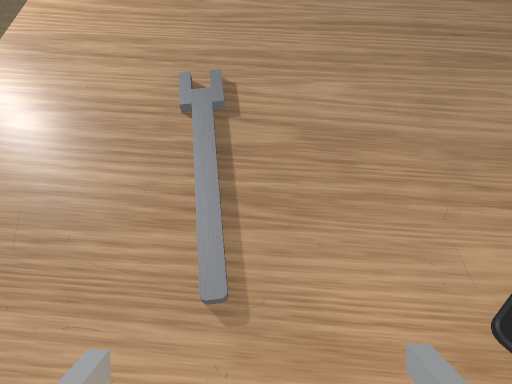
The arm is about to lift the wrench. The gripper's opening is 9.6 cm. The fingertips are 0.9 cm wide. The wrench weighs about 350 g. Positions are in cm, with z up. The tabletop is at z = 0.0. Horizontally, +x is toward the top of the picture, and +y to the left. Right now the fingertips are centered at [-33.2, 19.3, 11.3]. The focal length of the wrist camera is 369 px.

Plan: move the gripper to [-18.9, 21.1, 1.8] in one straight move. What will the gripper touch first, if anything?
Nothing

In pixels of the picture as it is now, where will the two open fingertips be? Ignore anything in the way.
[171, 169] and [299, 166]

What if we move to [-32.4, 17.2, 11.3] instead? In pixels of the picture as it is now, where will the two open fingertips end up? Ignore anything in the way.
[180, 336] and [463, 331]

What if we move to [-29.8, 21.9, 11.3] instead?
[61, 264] and [317, 259]

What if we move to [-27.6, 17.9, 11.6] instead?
[172, 207] and [412, 202]

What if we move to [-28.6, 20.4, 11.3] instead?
[110, 233] and [353, 228]

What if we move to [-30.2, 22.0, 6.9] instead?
[99, 303] and [303, 299]

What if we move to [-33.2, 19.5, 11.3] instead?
[107, 362] and [399, 356]
